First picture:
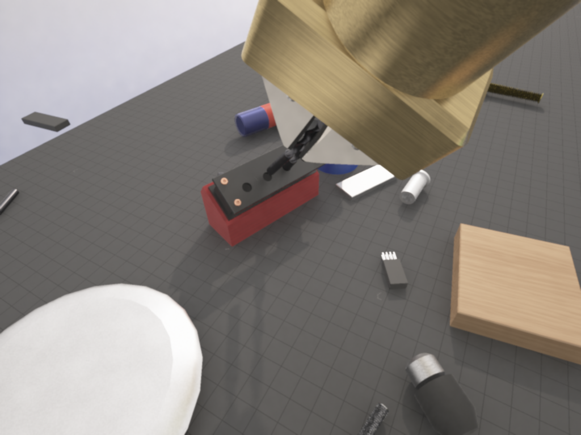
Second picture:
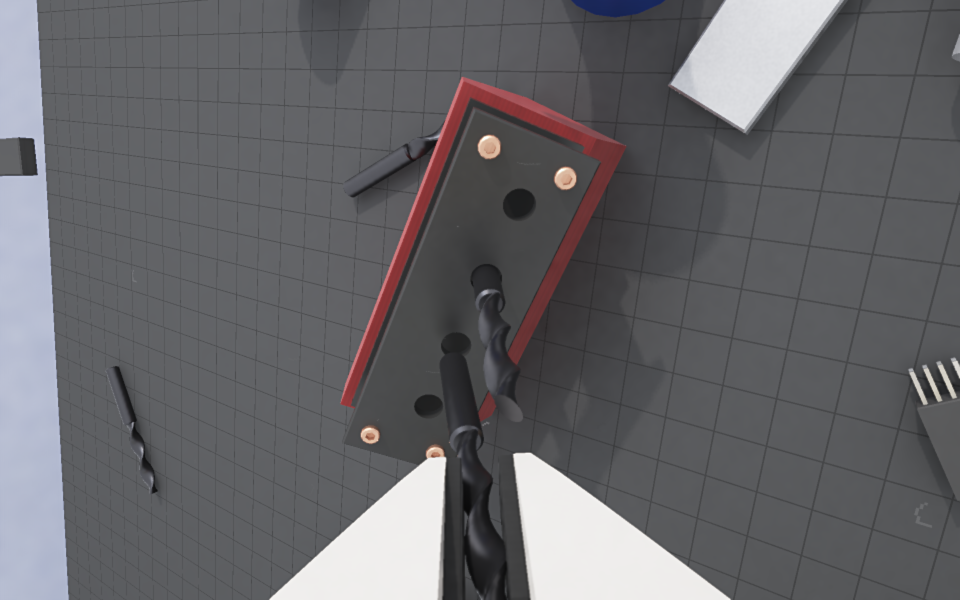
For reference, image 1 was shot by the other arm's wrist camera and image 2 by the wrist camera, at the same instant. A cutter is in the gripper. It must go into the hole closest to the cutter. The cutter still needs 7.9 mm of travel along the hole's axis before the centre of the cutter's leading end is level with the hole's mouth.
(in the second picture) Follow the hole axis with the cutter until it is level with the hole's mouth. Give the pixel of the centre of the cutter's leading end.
[452, 345]
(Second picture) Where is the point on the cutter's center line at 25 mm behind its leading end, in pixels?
[465, 429]
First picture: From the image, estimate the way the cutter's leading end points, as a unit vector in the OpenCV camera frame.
[-0.45, 0.26, 0.85]
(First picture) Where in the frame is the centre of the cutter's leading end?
[270, 171]
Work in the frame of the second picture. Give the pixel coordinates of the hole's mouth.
[456, 345]
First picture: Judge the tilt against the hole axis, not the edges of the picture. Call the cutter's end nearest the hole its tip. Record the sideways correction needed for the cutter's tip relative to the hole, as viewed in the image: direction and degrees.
Right, 5°
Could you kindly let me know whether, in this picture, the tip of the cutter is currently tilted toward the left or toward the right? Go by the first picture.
The tip is tilted toward the left.
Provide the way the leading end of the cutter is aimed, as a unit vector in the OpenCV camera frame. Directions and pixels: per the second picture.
[-0.13, -0.37, 0.92]
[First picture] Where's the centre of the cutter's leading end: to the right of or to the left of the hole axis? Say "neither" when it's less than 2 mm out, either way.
neither
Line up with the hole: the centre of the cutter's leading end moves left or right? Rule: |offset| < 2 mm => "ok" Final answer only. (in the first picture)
ok
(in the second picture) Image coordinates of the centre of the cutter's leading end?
[452, 363]
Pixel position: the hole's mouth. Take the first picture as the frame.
[267, 176]
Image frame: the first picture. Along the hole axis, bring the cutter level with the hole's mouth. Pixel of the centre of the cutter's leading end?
[266, 175]
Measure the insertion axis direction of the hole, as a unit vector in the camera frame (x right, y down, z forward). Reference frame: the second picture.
[-0.06, -0.42, 0.91]
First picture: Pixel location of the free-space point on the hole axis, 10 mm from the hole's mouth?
[272, 171]
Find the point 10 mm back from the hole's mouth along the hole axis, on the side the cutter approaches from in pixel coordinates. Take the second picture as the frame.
[457, 368]
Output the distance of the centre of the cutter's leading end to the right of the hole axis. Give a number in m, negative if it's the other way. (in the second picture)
-0.0009
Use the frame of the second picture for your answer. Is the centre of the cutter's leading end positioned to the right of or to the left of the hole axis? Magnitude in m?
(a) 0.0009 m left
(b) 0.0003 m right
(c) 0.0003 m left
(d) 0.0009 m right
a
